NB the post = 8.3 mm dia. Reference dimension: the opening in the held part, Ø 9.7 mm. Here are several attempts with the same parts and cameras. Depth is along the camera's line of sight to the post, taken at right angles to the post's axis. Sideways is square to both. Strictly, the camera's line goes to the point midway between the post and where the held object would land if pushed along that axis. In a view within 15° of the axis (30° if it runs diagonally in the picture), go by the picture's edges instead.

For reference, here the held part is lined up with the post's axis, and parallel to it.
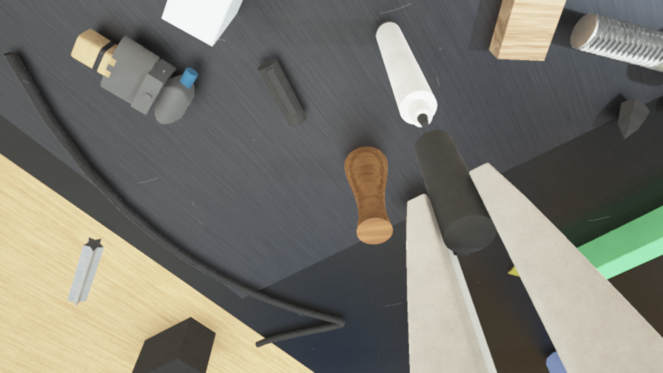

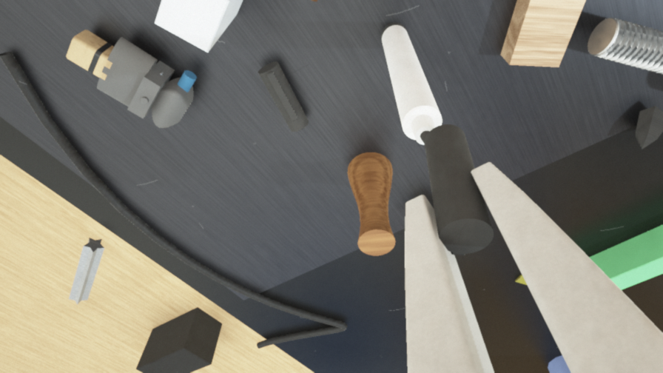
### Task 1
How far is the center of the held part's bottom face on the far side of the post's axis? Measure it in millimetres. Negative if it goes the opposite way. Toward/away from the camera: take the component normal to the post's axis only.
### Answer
-1.1
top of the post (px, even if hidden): (428, 143)

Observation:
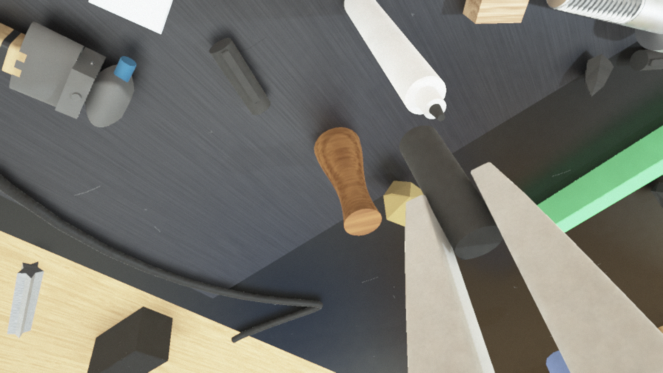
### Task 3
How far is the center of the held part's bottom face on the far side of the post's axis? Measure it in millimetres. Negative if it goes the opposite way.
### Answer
2.6
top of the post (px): (441, 117)

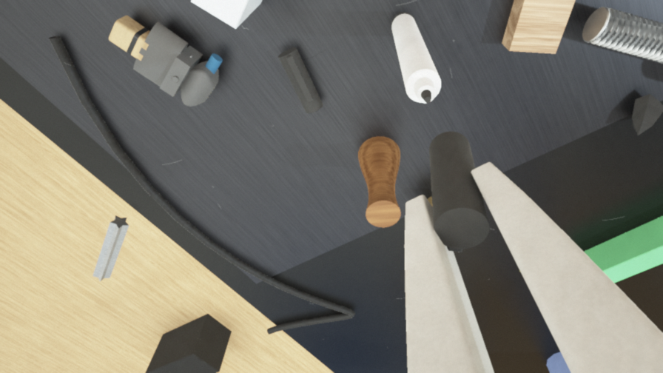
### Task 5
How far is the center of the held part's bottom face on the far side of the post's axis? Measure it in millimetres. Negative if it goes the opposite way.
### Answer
5.9
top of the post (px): (427, 99)

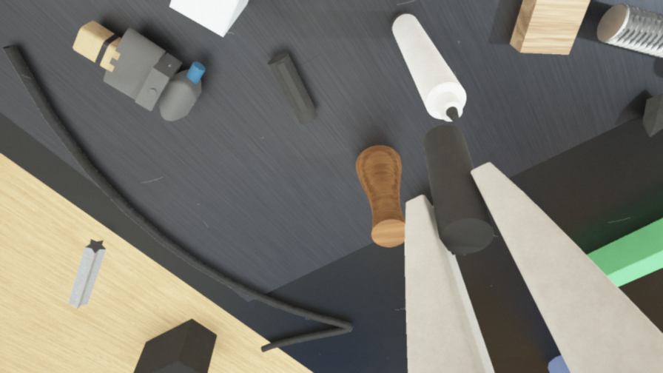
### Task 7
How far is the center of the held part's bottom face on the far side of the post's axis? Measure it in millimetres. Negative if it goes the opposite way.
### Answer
1.4
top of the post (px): (455, 118)

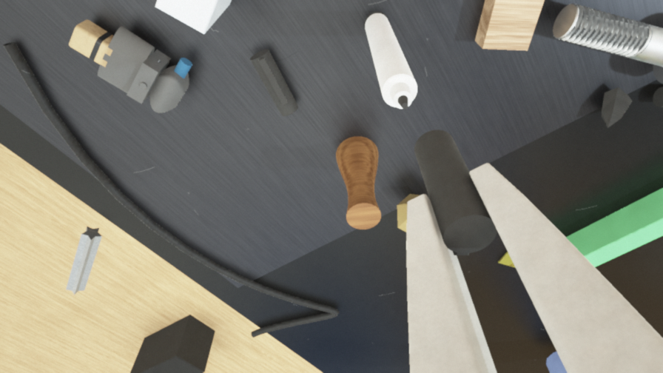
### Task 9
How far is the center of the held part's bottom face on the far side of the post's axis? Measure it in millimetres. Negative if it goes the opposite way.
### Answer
4.7
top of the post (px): (404, 106)

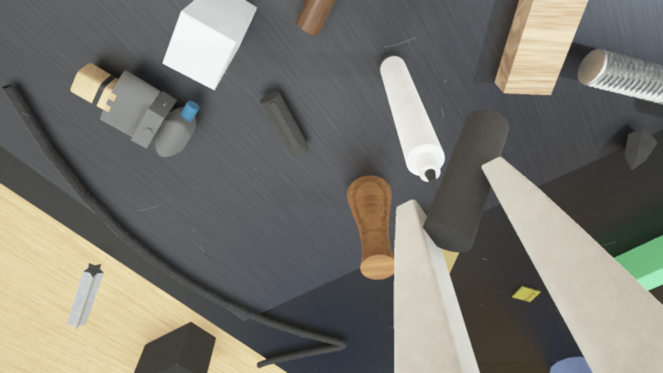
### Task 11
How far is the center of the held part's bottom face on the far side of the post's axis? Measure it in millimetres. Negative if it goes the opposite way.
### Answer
-15.4
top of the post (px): (433, 181)

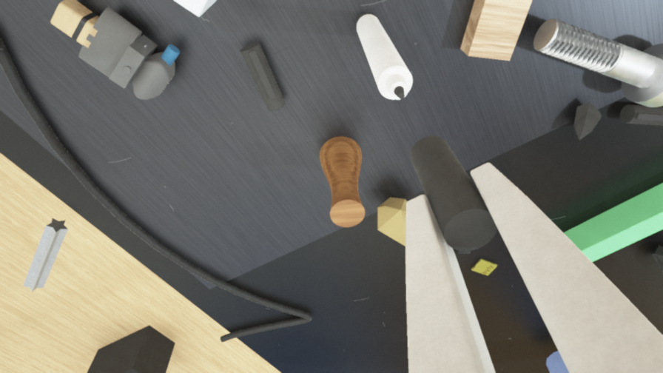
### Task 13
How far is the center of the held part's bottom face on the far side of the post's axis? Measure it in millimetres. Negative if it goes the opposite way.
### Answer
9.2
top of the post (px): (401, 95)
